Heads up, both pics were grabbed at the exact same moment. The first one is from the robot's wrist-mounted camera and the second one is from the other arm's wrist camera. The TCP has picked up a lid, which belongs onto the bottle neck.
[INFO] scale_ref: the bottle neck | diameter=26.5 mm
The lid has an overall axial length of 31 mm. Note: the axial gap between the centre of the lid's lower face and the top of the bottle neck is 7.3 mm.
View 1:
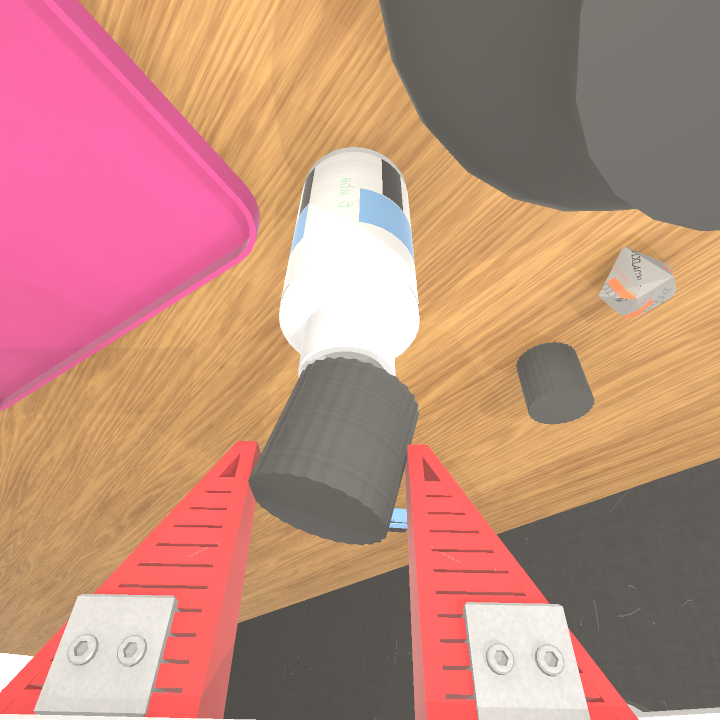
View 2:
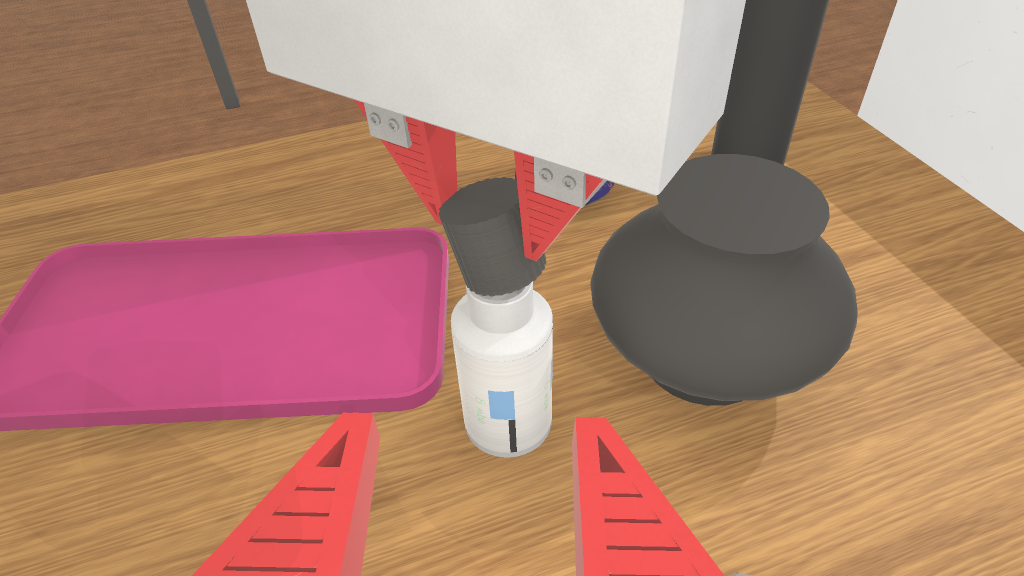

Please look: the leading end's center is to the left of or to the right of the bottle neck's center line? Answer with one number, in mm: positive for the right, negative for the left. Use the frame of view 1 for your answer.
3.2
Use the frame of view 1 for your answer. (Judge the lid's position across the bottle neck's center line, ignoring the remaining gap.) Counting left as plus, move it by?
3.2 mm
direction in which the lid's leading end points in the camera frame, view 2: [0.27, 0.78, 0.56]
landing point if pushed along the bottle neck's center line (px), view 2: (506, 283)
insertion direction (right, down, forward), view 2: [0.03, 0.72, 0.69]
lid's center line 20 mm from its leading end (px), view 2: (490, 226)
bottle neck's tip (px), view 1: (346, 378)
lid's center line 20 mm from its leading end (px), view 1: (332, 466)
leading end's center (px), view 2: (505, 269)
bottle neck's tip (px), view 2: (499, 281)
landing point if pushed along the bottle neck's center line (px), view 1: (358, 377)
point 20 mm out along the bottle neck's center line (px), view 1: (343, 442)
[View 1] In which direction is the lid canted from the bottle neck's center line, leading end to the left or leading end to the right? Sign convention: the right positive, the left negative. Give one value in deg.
16.0
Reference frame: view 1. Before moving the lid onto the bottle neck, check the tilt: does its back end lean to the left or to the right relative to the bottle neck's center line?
left
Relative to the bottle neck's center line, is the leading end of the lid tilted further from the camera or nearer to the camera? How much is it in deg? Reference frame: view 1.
nearer, 1.2 degrees
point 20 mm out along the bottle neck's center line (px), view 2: (496, 242)
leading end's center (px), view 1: (357, 399)
